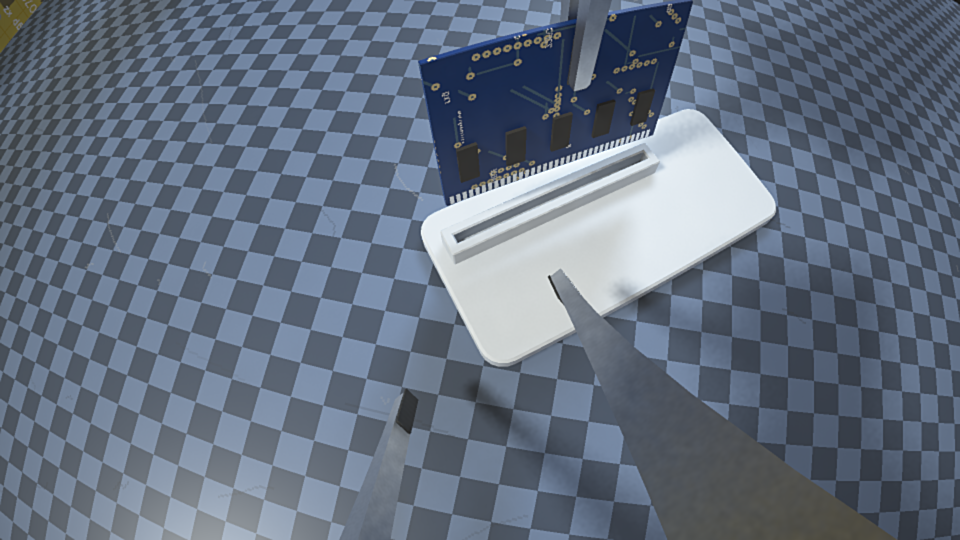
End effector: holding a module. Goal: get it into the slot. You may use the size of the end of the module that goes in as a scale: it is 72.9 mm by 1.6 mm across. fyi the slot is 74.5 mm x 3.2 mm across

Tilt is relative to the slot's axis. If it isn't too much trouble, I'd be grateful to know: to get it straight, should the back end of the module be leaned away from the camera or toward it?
Toward
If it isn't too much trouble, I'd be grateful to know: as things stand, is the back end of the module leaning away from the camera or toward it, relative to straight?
Away
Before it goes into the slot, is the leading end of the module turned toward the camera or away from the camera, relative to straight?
toward
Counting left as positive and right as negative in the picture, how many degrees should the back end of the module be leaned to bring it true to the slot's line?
-2°
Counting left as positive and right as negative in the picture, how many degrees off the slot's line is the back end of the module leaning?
2°
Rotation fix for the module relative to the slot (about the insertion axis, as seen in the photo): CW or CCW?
CCW
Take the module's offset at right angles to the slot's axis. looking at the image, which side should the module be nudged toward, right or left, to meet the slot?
right
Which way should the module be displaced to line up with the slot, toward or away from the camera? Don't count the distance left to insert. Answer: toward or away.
toward
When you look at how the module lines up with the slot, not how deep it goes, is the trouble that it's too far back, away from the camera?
Yes
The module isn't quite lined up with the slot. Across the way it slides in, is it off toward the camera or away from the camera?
away
